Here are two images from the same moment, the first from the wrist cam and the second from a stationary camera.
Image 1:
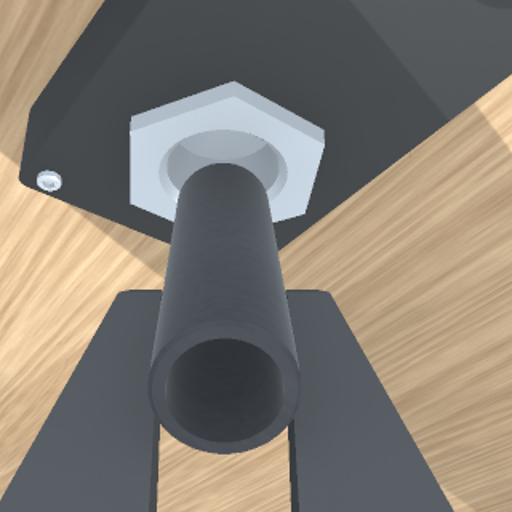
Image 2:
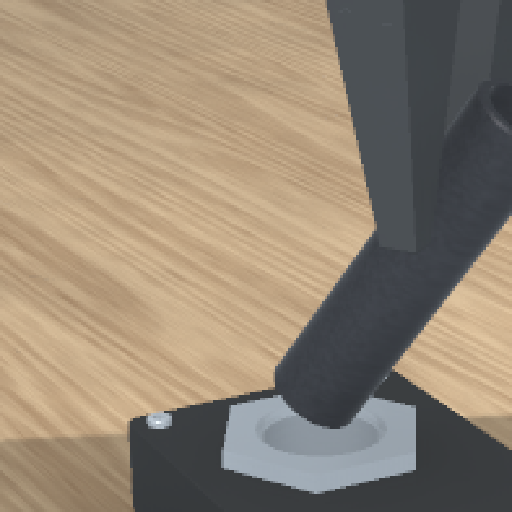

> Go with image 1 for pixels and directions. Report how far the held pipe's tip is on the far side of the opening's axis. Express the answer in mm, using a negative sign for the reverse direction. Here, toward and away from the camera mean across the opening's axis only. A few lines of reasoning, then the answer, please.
Image 1: tip at (223, 208), opening at (223, 175)
Image 2: tip at (314, 393), opening at (320, 428)
Let g be the gap along the axis, d the offset away from image 1's camera, and s the offset to the right in image 1
s ≈ 0.0 mm
In image 1 it looks 6.3 mm out along the axis: 0.76 g + 0.65 d = 6.3
In image 2 it looks -1.2 mm across the axis (right is positive): -0.89 d - 0.45 s = -1.2
Solving: g = 7.1 mm, d = 1.3 mm
=> 1.3

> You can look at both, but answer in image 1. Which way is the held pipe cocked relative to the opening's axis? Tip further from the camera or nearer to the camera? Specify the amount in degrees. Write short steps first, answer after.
If it were straight, the held pipe would be seen about 51° from end-on
It's seen about 17° from end-on
Its back end leans 51 - 17 = 34° nearer to the camera, so its tip points further from the camera
=> Further, 34 deg

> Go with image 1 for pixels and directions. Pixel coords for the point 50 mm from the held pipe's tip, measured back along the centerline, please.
(224, 314)

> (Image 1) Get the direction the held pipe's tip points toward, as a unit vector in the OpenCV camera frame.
[0.00, -0.42, 0.91]

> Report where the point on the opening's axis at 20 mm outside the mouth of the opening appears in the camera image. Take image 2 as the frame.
(320, 331)

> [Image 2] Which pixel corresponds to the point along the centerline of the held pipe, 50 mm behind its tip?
(455, 204)

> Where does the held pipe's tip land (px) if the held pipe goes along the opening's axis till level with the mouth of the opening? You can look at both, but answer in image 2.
(314, 427)

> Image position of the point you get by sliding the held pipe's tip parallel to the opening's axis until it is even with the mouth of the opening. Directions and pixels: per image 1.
(223, 180)

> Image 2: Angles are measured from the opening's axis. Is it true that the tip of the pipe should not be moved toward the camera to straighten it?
No

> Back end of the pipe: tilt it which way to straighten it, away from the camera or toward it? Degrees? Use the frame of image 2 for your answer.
Away from the camera, 17°
